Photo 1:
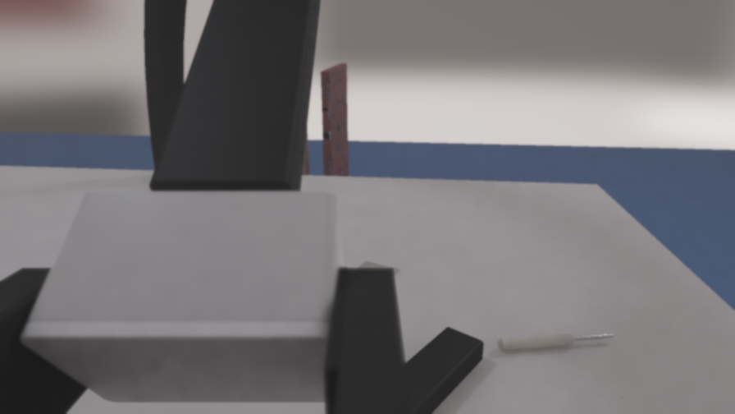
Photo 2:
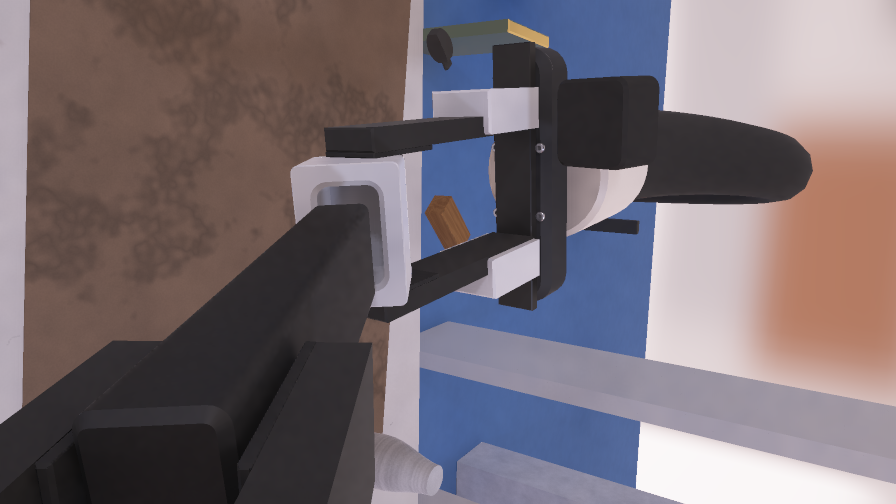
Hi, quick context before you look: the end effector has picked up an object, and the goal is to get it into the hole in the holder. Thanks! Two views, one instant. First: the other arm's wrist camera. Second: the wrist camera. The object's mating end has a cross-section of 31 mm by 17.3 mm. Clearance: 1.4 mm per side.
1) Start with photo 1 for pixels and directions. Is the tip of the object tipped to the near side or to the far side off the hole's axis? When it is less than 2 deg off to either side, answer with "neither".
neither
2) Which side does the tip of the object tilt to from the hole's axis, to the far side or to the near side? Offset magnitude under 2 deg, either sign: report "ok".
ok
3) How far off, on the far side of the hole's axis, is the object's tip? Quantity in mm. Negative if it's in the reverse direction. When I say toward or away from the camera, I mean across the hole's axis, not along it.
1
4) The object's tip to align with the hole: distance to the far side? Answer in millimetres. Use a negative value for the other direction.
-1
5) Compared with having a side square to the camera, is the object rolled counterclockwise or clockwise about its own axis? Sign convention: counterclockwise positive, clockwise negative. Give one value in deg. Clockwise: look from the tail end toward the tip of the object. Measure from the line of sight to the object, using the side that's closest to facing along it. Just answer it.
-20
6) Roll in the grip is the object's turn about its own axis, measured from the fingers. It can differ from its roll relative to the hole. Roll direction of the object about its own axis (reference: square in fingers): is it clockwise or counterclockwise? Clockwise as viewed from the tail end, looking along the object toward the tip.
Counterclockwise
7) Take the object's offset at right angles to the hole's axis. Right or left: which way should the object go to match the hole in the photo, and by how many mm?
Right, 2 mm
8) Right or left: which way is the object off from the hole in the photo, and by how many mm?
Left, 2 mm
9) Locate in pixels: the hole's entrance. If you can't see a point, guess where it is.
(229, 240)
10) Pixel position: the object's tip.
(225, 209)
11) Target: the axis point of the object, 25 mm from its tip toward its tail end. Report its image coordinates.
(242, 132)
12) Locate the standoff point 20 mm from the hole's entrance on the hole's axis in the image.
(243, 170)
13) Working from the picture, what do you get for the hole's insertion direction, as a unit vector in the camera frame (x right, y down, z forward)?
[0.00, 0.80, -0.60]
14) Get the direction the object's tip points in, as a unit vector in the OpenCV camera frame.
[0.00, 0.80, -0.60]
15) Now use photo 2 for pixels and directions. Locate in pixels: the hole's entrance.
(350, 238)
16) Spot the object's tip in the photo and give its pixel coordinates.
(344, 252)
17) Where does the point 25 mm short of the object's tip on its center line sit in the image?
(330, 275)
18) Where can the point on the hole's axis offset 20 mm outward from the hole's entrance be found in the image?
(340, 253)
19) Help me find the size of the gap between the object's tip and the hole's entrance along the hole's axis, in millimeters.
9
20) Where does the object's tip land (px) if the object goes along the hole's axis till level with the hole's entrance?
(349, 245)
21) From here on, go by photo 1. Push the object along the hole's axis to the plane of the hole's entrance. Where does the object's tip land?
(218, 242)
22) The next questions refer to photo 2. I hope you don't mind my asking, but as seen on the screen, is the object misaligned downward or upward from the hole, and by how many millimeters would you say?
Downward, 3 mm
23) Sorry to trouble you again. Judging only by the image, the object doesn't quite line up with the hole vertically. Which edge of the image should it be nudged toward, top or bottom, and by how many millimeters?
Top, 3 mm
